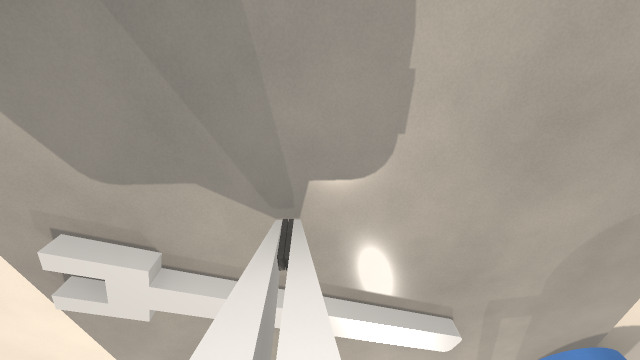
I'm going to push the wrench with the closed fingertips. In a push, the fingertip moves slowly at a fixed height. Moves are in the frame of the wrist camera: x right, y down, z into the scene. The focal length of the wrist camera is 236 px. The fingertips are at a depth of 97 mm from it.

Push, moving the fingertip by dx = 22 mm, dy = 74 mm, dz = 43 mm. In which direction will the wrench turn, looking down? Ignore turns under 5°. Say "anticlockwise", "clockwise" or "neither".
clockwise
